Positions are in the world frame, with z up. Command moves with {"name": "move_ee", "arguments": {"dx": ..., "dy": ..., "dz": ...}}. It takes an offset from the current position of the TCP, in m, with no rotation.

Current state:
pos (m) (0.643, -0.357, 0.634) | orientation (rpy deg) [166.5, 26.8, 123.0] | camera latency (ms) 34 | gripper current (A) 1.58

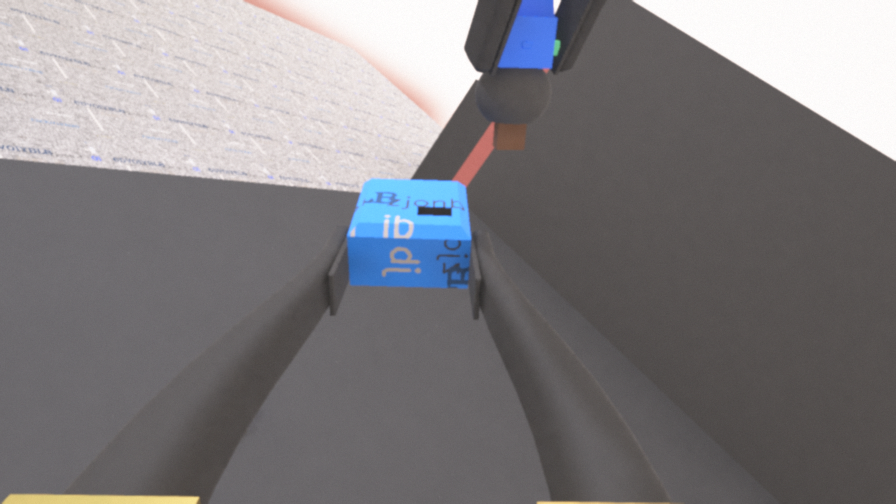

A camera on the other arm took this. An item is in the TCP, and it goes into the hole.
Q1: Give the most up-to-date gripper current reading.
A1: 1.58 A
